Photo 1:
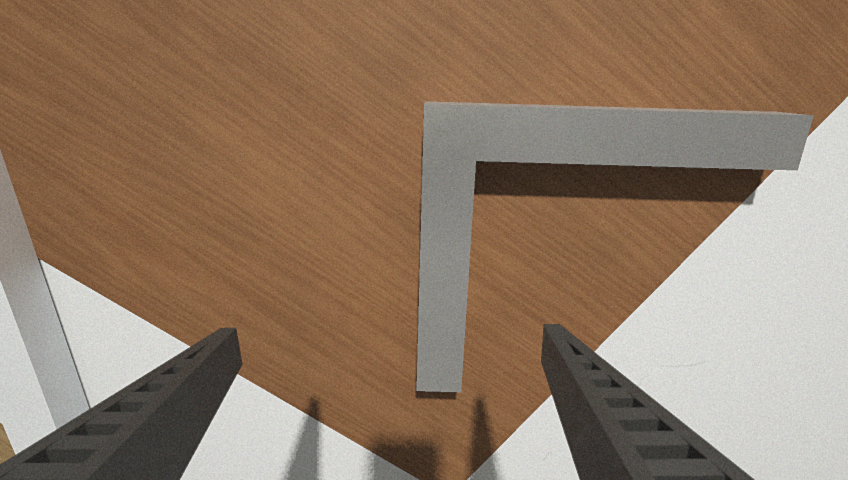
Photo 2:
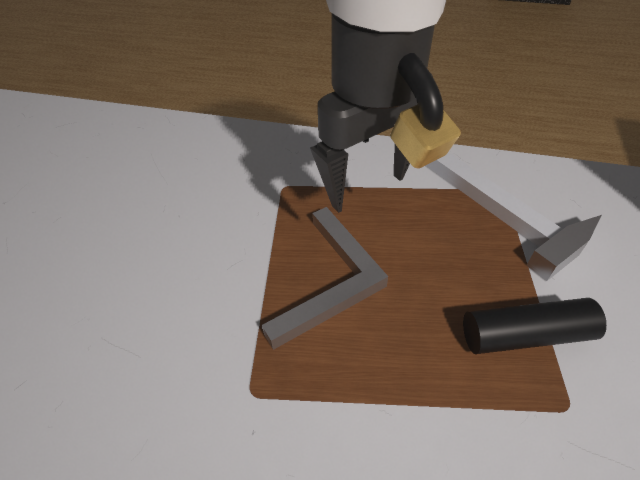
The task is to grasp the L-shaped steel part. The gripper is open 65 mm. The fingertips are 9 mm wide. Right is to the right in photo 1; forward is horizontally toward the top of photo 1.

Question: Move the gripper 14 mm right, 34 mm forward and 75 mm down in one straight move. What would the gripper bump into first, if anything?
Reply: The L-shaped steel part

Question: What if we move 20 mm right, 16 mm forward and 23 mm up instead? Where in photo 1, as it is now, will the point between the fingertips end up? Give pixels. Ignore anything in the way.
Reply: (501, 335)

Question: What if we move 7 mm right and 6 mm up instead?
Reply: (420, 361)

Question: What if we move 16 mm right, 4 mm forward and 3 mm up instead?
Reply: (468, 334)

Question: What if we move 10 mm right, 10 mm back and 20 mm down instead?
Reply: (434, 337)
